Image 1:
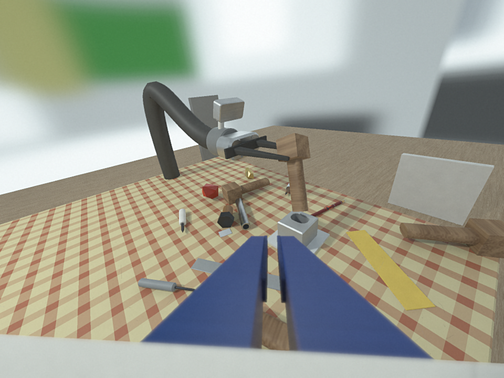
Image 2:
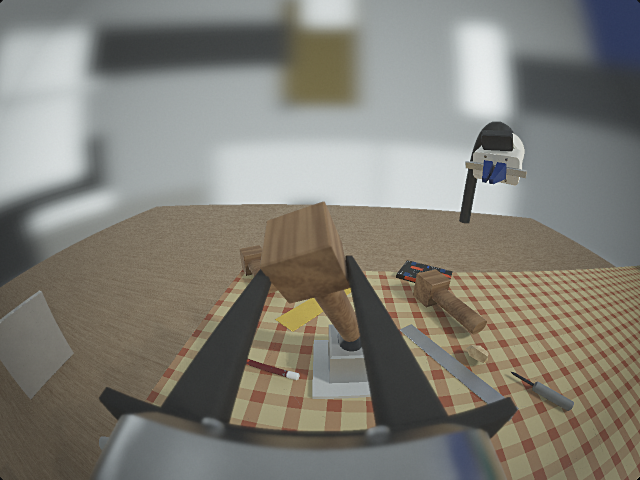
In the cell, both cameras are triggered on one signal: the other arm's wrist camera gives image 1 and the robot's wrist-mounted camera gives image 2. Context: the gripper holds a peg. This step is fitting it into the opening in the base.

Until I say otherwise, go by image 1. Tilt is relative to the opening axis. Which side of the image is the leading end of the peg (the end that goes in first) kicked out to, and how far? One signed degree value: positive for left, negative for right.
-8°
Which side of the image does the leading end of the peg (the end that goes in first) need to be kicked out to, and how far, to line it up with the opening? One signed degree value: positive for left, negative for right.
8°
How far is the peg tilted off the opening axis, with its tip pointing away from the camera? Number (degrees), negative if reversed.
-29
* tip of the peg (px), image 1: (300, 211)
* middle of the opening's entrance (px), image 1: (299, 217)
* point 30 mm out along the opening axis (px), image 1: (300, 203)
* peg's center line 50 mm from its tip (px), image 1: (296, 181)
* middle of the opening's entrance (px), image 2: (350, 339)
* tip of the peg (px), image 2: (350, 328)
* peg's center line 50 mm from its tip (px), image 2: (334, 301)
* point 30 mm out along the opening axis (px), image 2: (352, 314)
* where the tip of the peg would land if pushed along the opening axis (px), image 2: (349, 338)
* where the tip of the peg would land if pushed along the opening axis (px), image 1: (300, 217)
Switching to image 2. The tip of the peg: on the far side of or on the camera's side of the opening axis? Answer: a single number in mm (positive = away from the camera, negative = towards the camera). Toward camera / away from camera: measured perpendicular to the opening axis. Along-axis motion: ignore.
0
